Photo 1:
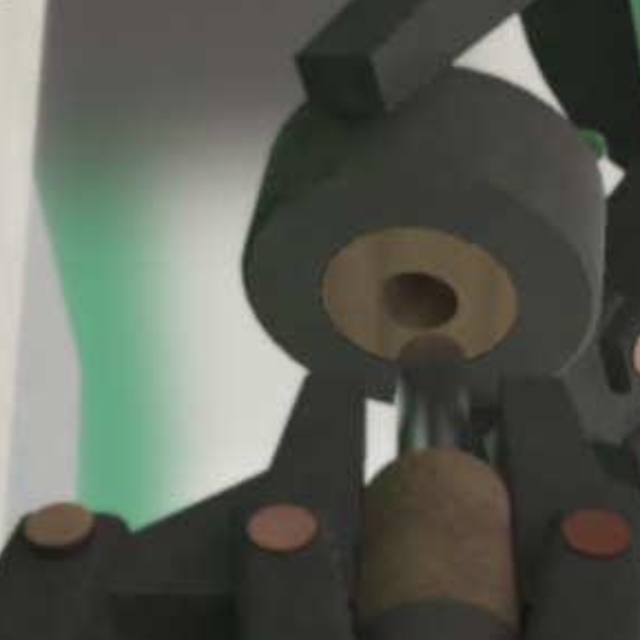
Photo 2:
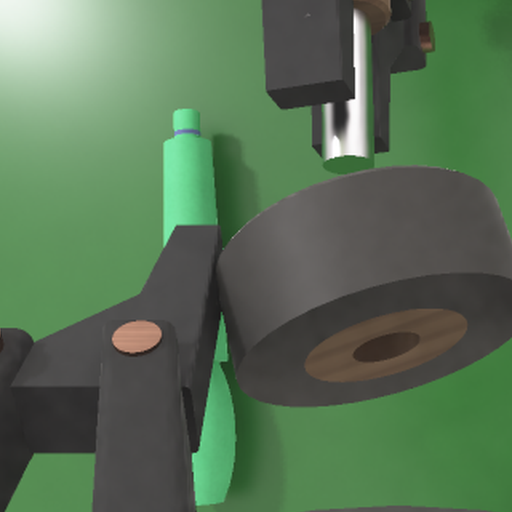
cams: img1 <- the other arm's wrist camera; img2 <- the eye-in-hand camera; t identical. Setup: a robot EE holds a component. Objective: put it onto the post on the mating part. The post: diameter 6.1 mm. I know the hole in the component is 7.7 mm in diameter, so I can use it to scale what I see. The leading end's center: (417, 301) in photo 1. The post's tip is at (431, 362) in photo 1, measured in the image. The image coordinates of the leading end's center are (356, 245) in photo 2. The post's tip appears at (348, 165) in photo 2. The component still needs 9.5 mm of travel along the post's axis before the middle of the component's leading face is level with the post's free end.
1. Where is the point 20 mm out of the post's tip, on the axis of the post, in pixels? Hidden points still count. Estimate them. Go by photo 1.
(429, 250)

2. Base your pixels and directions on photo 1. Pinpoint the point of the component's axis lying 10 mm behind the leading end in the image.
(429, 226)

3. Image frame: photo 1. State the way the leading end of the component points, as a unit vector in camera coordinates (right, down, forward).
[-0.14, 0.79, -0.60]

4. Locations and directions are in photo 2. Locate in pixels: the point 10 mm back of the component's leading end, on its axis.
(379, 321)

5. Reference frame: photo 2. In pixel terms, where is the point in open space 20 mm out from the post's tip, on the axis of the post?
(351, 332)

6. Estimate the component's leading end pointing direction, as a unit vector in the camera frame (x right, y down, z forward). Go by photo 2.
[-0.24, -0.87, 0.42]

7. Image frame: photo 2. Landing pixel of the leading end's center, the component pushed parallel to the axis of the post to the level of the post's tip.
(355, 168)

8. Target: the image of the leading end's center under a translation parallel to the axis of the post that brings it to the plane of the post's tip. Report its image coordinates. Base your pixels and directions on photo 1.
(417, 358)

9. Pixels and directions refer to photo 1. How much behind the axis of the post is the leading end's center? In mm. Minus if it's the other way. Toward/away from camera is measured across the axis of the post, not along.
-0.5

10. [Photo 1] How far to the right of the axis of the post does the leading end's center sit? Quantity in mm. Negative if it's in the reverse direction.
-1.2

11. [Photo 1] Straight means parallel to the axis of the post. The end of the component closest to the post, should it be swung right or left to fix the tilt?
It should be swung right.

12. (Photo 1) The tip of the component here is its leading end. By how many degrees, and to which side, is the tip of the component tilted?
7° to the left

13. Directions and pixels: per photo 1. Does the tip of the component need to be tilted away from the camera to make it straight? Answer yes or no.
no

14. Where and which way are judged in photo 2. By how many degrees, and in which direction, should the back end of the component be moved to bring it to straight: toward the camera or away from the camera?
11°, away from the camera

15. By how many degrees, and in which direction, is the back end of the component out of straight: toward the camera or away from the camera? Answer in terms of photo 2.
11°, toward the camera
